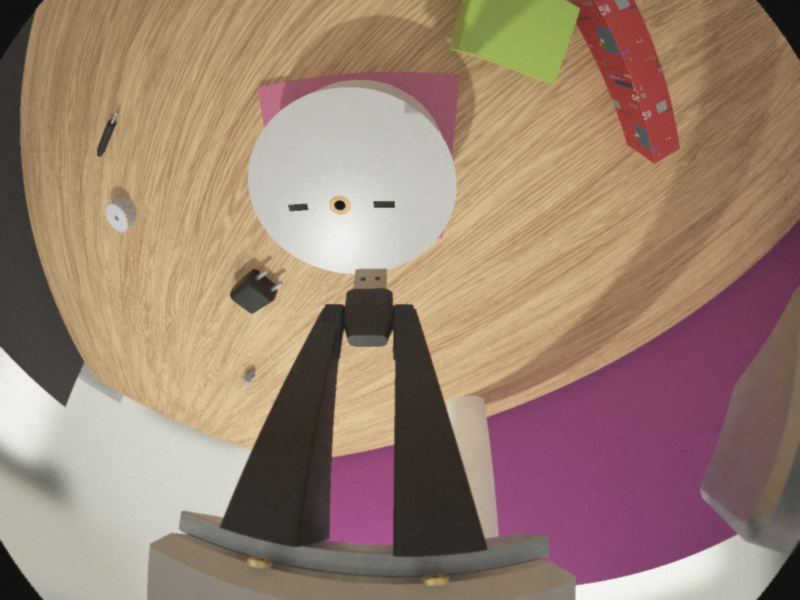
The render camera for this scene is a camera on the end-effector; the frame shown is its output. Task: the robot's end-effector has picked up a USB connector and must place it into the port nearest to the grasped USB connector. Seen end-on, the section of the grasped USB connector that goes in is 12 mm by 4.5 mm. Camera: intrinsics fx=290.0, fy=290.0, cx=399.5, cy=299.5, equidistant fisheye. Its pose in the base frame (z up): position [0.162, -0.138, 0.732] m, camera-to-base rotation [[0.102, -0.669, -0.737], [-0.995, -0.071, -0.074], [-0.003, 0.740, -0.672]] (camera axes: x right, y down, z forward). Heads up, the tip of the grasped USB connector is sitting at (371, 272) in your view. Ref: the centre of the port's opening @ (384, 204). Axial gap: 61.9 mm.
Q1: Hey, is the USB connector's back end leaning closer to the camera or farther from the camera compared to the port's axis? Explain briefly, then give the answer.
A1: Leading end at (371, 272)
30 mm back along its center line: (367, 339)
If it were straight, that would be at (364, 336)
The difference has a component of 2.3 px farther from the camera
At about 1.78 px/mm, that's 2.3 / 1.78 = 1.3 mm
Its back end leans asin(1.3 / 30) = 2° that way, so its leading end points closer to the camera
So: farther

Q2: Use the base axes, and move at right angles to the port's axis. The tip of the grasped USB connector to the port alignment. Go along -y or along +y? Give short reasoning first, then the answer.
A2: Move right ≈ 2.6 mm, along [-0.03, -1.00, 0.00]
Move farther from the camera ≈ 4.5 mm, along [-1.00, 0.03, 0.00]
y: 2.6 × -1.0 + 4.5 × 0.03 = -2.5 mm
So: -y

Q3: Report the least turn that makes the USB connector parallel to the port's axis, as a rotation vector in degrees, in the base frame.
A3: [-2, 2, 0]

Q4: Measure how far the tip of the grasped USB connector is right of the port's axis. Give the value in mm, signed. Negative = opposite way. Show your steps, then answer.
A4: Leading end at (371, 272), port at (384, 204)
Gap along the axis ≈ 61.9 mm
Pushed straight in, it lands at (380, 197)
Its miss has a component of 4.7 px left
Scale that way ≈ 1.81 px/mm
Offset = 4.7 / 1.81 = 2.6 mm
So: -2.6

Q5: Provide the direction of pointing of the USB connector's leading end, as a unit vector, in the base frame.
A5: [0.04, 0.03, -1.00]

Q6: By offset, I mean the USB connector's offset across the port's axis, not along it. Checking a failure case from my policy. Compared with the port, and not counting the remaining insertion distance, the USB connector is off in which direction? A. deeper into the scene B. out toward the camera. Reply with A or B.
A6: B

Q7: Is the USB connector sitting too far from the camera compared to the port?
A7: No

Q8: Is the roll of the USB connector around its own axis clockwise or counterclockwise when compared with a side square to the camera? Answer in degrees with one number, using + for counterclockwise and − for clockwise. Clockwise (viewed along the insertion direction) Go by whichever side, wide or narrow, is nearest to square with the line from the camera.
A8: +6
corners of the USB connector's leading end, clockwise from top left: (355, 268), (386, 267), (387, 276), (356, 276)
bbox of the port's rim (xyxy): [373, 200, 395, 208]
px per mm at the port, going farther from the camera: 1.5
